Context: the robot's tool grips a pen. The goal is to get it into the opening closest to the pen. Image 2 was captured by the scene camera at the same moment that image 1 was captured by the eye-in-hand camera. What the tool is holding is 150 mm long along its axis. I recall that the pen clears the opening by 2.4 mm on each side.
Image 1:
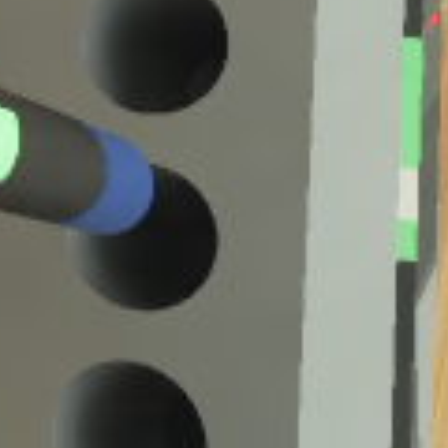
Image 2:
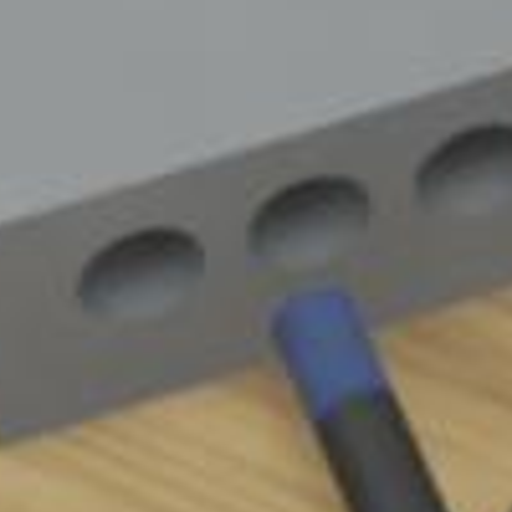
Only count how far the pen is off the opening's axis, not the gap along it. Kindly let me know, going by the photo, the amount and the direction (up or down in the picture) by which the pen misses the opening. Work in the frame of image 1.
Up, 3.3 mm
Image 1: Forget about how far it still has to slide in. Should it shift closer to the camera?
Yes
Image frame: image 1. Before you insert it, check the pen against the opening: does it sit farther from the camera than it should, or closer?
Farther
